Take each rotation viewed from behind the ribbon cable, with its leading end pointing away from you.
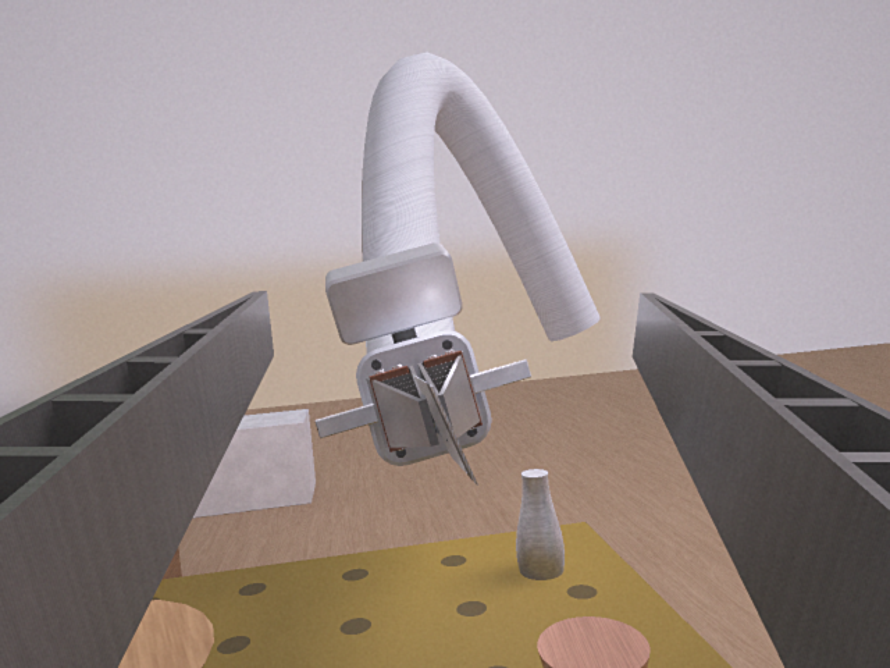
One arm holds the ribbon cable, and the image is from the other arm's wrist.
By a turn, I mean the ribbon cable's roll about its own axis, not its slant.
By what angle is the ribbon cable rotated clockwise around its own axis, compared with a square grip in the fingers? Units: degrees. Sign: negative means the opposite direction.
9
